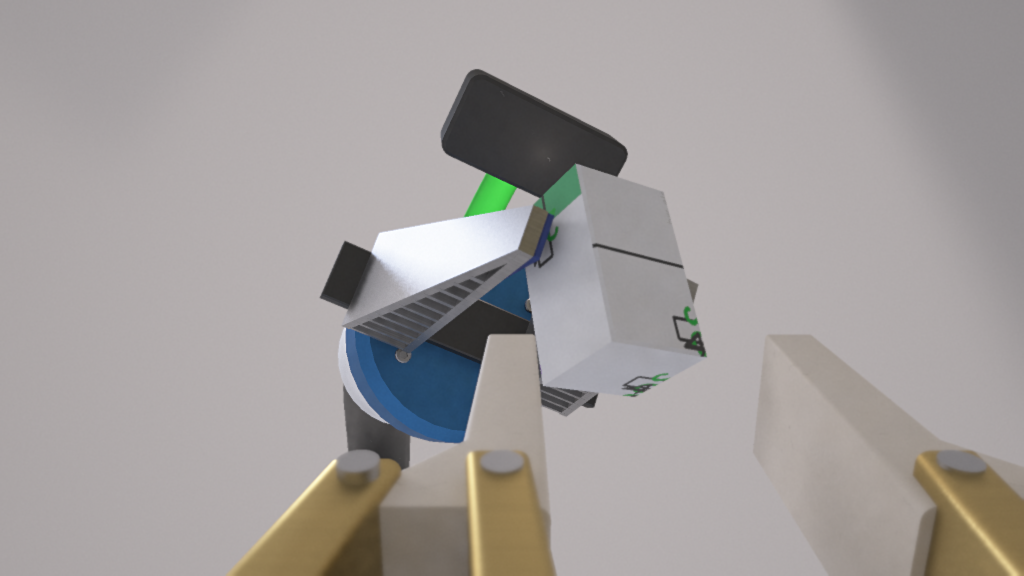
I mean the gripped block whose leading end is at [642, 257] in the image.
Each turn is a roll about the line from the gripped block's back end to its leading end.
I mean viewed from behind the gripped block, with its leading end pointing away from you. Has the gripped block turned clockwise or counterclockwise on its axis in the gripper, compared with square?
Clockwise
